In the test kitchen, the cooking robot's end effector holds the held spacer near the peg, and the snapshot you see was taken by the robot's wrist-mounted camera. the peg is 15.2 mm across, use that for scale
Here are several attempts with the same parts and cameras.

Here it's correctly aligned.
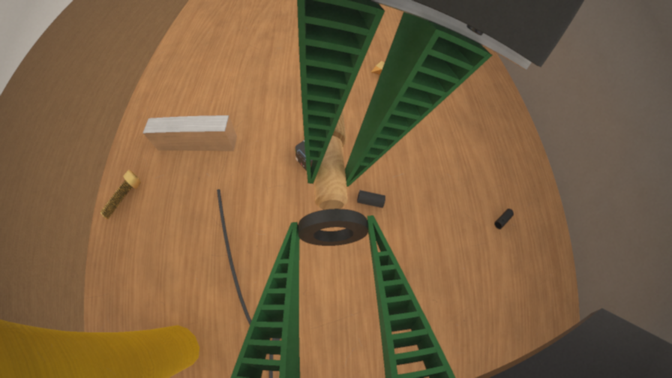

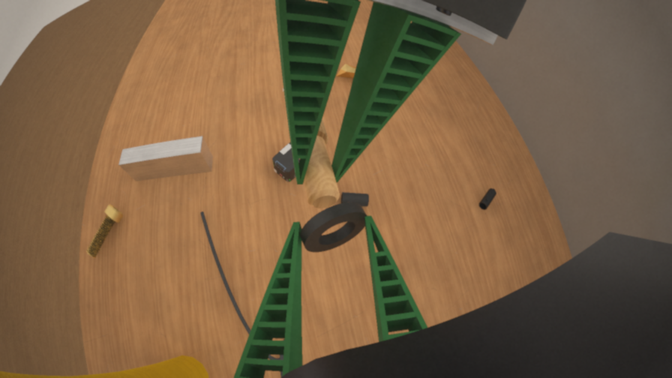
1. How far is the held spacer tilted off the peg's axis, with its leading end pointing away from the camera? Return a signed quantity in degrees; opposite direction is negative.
+1

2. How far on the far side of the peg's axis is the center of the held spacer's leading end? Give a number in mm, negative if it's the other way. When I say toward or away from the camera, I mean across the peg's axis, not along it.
+0.8
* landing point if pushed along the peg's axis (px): [326, 202]

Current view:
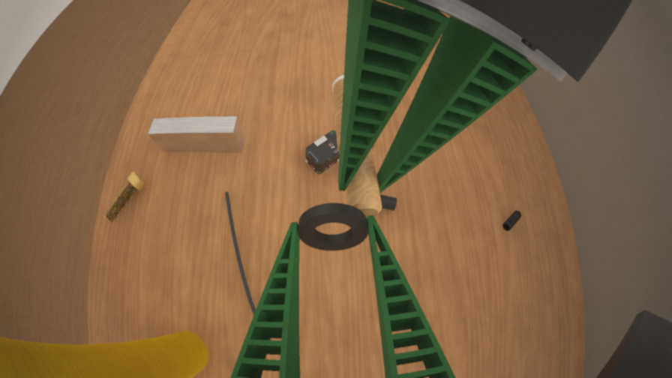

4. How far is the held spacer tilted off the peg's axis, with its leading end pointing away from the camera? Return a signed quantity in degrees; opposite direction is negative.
+11

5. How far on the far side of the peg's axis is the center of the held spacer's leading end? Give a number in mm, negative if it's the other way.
+0.5
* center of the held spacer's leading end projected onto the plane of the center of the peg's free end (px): [332, 217]

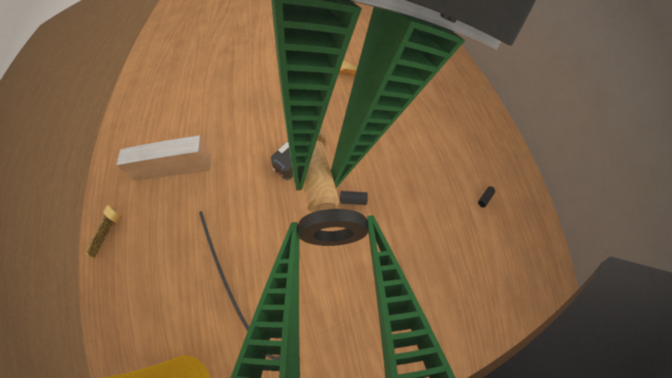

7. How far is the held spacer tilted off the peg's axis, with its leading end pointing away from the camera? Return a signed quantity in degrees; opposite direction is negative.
0
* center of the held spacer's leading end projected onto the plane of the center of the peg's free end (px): [328, 207]

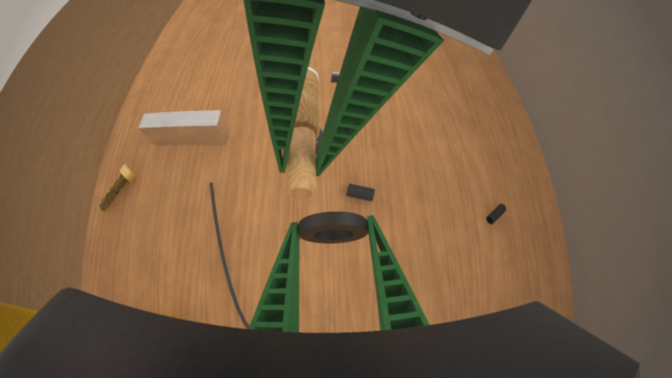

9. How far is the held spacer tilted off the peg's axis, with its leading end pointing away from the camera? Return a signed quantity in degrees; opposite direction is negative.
-4

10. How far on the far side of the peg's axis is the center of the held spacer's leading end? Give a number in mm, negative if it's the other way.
-1.8
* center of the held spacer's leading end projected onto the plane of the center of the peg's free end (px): [331, 191]

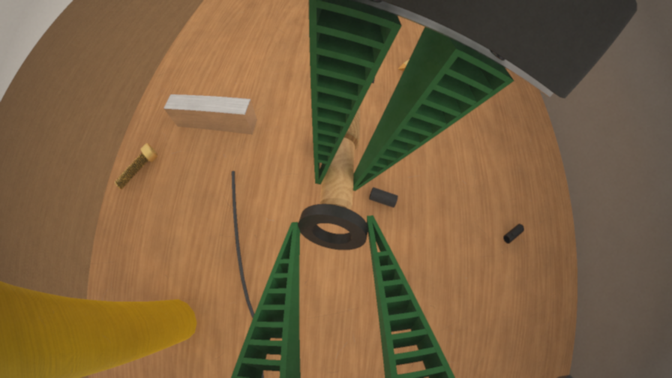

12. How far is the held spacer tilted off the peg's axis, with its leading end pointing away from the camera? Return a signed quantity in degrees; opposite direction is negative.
+10

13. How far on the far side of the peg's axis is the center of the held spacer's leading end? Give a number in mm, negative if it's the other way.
-1.7
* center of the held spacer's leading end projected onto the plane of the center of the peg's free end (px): [335, 207]

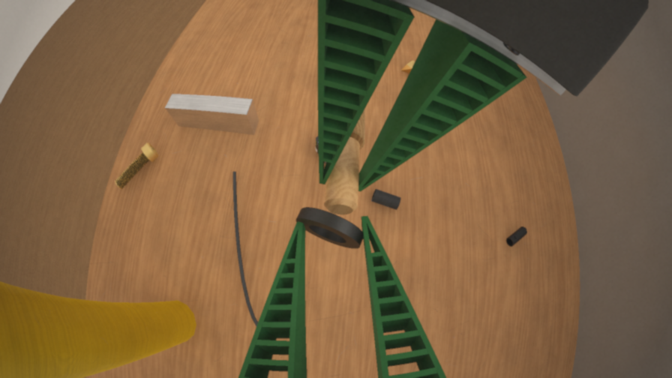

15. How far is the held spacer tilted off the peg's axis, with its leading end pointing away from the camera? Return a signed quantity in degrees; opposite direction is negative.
-5

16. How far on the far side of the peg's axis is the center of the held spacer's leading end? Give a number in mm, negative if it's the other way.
+1.8
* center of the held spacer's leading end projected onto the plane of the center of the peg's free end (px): [333, 210]

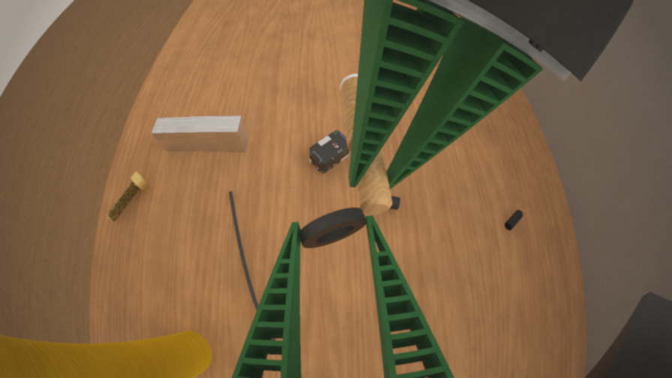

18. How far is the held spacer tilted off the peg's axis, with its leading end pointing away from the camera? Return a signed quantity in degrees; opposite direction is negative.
-8
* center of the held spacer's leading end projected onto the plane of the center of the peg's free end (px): [330, 213]
